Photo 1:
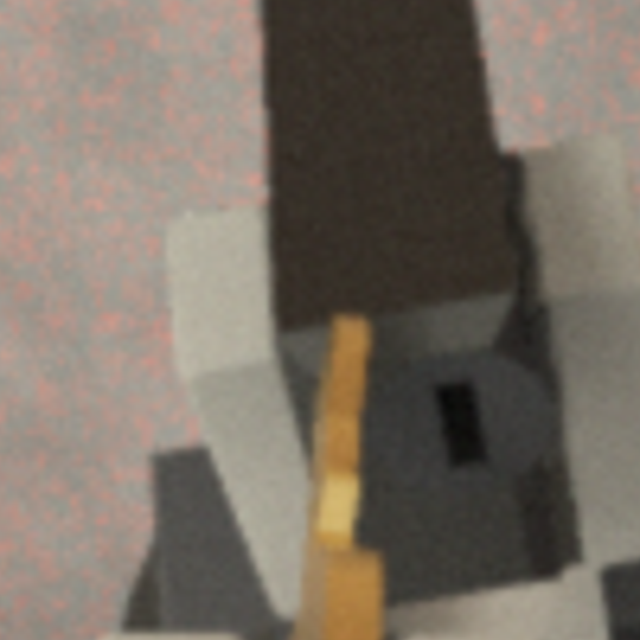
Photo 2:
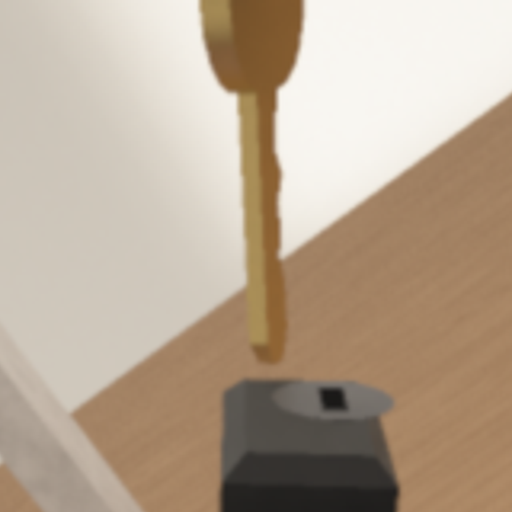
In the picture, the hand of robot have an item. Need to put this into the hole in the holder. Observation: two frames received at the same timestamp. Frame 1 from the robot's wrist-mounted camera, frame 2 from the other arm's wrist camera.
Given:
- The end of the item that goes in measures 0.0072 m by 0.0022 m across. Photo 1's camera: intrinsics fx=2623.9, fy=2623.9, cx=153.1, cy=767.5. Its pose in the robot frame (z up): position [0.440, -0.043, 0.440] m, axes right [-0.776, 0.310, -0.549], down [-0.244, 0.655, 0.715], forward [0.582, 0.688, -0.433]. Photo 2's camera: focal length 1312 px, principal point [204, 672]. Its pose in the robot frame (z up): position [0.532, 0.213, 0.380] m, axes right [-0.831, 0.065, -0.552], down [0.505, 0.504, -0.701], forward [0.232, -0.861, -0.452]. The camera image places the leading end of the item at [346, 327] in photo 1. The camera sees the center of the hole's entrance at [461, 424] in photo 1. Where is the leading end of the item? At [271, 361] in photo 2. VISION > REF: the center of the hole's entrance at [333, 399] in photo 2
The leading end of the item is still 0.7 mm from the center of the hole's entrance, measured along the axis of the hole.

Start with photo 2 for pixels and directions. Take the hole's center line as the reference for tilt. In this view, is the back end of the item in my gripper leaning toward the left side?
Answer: Yes
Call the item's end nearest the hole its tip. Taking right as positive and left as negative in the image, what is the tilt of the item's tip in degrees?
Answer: 5°
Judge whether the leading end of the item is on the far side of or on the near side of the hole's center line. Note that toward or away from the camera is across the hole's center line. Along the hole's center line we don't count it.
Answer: Far side
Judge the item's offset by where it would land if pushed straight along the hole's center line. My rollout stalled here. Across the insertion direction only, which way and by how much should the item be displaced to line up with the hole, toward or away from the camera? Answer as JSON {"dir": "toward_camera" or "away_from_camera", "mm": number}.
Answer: {"dir": "toward_camera", "mm": 10.4}
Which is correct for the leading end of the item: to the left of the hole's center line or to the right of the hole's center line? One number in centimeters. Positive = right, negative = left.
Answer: -0.71
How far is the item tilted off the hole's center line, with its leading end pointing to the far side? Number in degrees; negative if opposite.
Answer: 0
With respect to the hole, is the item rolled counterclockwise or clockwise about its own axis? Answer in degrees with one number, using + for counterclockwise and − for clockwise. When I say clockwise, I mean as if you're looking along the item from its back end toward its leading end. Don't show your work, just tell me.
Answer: -22
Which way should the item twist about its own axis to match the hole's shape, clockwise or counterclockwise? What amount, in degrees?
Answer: Counterclockwise, 22°
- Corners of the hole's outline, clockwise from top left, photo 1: [433, 385], [473, 378], [488, 462], [449, 468]
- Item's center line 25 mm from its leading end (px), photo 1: [327, 574]
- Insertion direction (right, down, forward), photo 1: [0.01, -0.73, 0.69]
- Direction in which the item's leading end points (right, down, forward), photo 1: [0.10, -0.73, 0.67]
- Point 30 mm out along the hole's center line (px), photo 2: [355, 98]
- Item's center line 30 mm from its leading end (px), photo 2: [258, 76]
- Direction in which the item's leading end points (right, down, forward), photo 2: [0.07, 0.87, 0.49]
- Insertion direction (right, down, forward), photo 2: [-0.02, 0.86, 0.50]
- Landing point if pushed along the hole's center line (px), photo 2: [270, 367]
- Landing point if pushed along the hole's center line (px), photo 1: [345, 321]
